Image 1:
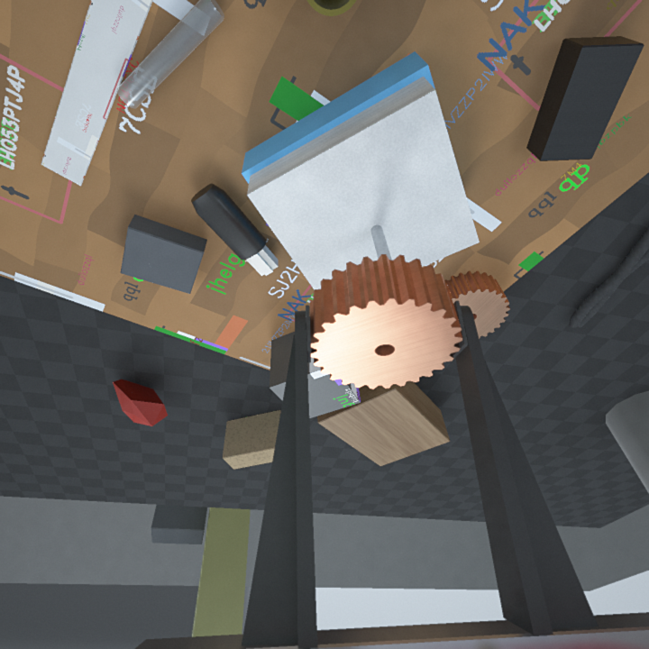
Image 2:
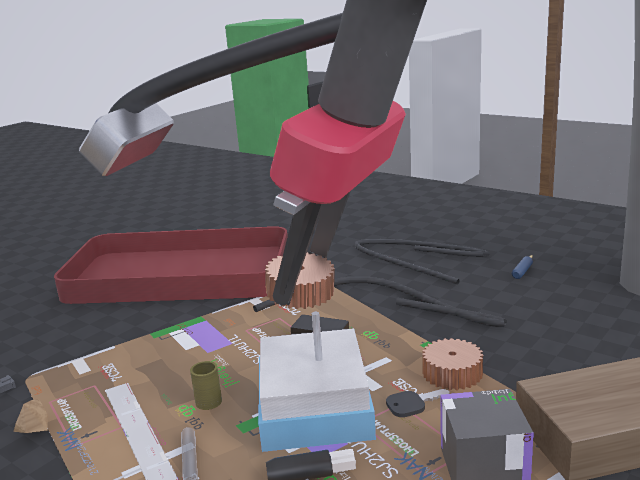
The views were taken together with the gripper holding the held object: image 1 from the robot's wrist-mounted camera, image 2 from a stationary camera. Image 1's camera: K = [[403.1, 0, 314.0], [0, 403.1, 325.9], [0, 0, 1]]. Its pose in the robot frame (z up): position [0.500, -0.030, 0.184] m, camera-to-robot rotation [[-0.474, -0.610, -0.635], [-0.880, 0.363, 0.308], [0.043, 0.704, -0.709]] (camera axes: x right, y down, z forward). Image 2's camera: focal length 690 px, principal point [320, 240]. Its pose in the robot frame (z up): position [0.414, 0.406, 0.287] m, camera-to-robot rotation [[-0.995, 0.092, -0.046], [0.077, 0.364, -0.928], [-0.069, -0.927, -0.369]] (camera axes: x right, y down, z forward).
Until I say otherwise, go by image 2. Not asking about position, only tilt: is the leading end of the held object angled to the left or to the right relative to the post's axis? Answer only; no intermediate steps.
Left
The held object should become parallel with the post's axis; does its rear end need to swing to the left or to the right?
Left
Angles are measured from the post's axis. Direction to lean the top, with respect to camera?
Away from the camera.
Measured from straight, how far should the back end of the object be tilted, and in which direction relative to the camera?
4°, away from the camera
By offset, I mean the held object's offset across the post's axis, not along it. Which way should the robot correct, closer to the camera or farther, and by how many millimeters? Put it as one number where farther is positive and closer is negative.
+5 mm
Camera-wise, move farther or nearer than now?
Farther
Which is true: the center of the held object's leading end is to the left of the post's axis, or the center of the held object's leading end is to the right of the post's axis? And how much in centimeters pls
0.9 cm left
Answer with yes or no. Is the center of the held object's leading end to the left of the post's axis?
Yes
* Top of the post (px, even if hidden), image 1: [391, 281]
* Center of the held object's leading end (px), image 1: [378, 307]
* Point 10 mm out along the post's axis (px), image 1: [396, 299]
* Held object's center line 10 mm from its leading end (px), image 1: [381, 330]
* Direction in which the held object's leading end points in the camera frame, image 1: [-0.01, -0.77, 0.63]
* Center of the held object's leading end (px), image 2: [300, 291]
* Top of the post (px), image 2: [315, 313]
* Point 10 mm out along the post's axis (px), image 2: [314, 300]
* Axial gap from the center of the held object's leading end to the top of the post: 2.0 cm
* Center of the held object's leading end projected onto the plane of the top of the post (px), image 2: [302, 318]
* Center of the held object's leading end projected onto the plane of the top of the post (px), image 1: [369, 269]
